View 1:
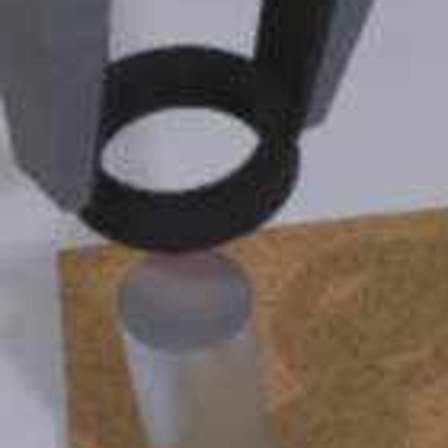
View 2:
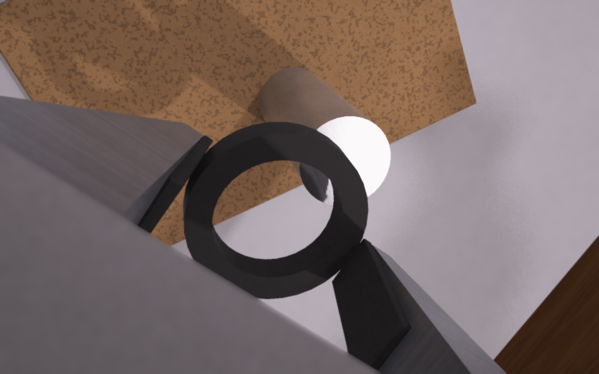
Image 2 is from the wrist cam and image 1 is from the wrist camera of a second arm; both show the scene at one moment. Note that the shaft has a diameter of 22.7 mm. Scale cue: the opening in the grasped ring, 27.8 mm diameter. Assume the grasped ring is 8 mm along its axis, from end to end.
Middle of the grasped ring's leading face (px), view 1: [181, 166]
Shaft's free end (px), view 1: [185, 298]
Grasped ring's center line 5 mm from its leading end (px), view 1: [177, 141]
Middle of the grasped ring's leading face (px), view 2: [273, 205]
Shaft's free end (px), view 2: [345, 162]
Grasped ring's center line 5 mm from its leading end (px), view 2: [276, 215]
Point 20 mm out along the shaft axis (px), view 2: [374, 196]
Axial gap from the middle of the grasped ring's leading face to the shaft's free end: 8.6 mm
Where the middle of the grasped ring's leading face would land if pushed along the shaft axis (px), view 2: [266, 190]
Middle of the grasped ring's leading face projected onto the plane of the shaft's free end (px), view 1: [187, 206]
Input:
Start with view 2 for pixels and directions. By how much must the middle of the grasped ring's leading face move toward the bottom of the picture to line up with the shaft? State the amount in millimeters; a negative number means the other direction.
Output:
-5.4
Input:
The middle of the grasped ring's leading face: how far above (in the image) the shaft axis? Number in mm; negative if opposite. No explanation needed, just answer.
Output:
-5.4
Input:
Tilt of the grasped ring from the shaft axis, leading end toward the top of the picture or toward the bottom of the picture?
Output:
Up
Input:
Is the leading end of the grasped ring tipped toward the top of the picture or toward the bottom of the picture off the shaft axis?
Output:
Up
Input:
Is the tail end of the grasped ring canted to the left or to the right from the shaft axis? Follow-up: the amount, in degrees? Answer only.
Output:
Left, 1 degree
